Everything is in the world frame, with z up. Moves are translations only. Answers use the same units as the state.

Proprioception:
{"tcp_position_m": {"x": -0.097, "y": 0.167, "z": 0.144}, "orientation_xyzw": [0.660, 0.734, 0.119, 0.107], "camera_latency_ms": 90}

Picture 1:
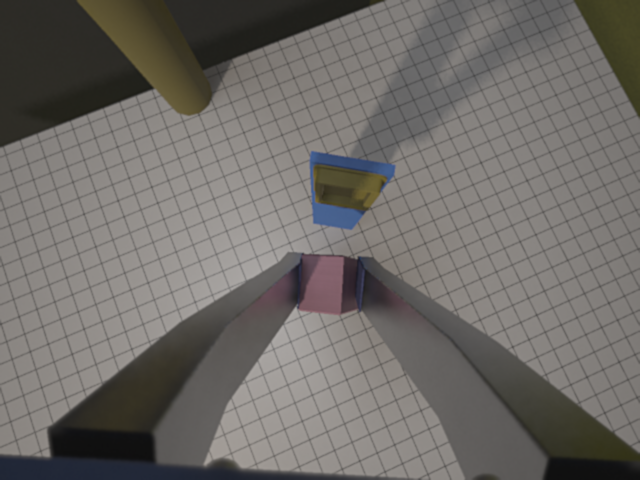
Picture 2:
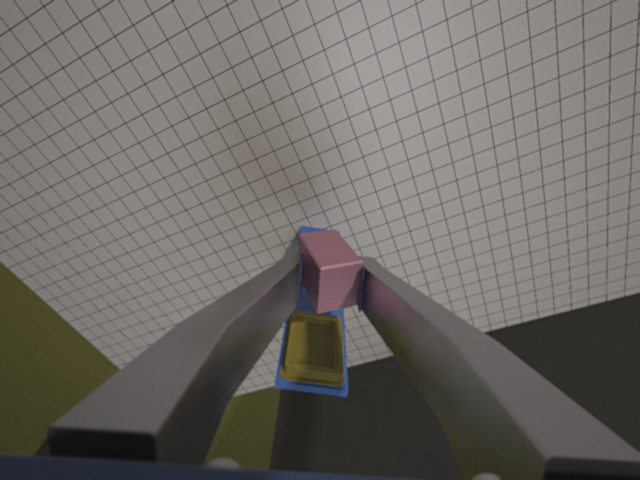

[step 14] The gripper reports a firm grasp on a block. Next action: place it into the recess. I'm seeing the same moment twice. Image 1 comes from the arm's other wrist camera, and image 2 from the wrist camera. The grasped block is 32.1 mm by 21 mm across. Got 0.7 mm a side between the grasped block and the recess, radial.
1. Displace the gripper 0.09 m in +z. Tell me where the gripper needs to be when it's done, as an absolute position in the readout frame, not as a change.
{"x": -0.097, "y": 0.167, "z": 0.234}
